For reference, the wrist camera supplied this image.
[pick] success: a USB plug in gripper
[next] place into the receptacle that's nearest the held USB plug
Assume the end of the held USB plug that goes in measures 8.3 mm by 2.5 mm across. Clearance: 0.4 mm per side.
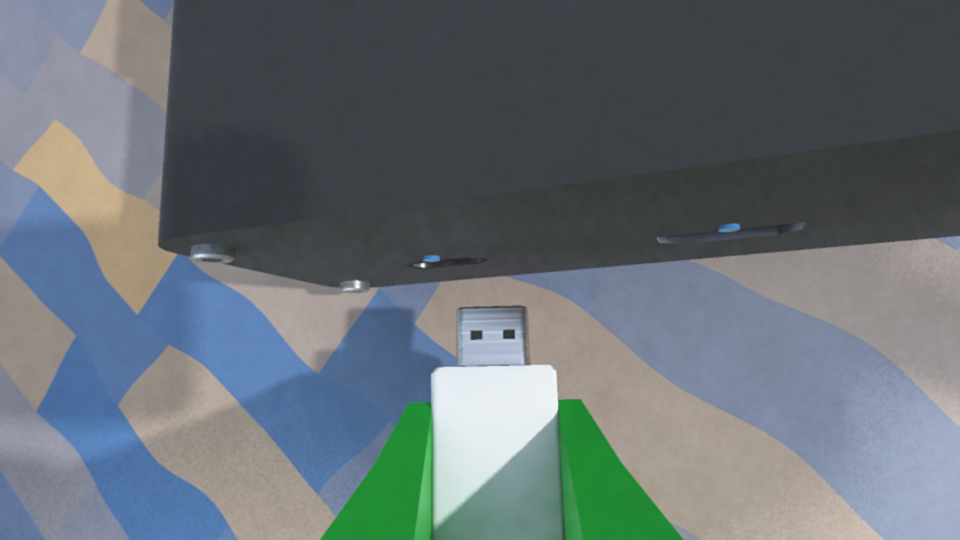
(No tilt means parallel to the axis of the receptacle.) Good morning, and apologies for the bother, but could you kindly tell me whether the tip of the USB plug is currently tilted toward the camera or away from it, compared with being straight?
Away
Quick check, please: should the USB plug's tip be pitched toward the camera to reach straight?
Yes
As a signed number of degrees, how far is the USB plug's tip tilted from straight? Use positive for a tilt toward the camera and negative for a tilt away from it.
-6.5°
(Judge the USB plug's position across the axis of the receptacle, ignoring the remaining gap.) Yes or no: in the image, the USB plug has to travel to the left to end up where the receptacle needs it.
Yes
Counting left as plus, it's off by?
-5.3 mm
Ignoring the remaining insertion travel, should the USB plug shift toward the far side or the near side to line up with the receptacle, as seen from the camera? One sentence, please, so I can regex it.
It should shift toward the far side.
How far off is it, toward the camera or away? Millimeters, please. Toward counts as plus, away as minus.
+5.8 mm
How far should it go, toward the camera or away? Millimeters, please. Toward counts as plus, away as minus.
-5.8 mm
